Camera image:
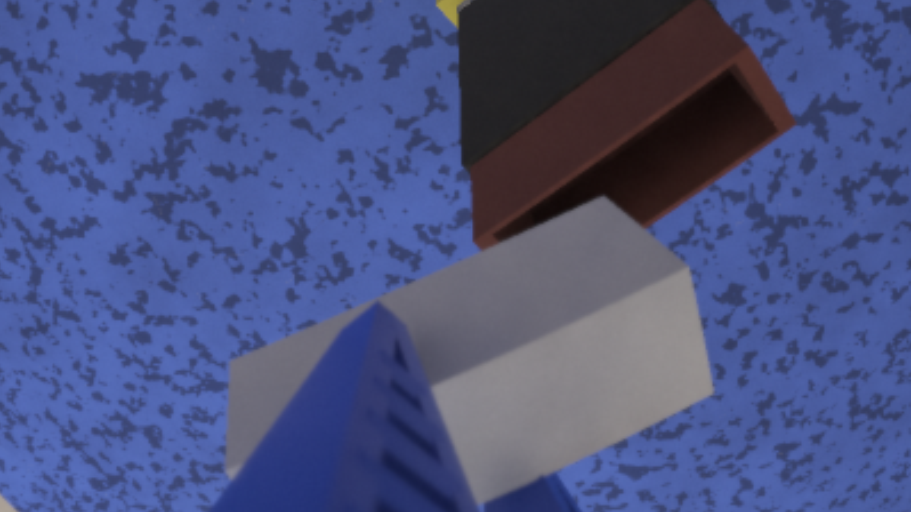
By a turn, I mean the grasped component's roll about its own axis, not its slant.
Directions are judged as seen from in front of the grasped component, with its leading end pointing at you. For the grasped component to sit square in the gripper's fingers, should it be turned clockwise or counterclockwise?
Clockwise

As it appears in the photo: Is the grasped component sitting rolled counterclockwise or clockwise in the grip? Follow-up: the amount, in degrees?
Clockwise, 20 degrees

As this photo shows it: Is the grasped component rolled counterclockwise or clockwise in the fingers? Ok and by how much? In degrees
Clockwise, 20 degrees

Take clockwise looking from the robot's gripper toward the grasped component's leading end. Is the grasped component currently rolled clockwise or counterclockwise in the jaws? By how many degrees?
Clockwise, 20 degrees
